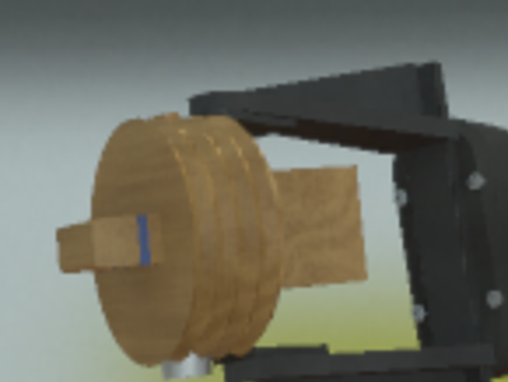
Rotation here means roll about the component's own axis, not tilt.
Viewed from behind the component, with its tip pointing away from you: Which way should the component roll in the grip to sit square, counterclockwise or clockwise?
Clockwise
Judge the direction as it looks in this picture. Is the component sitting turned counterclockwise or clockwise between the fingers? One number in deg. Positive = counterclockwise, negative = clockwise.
-5.6
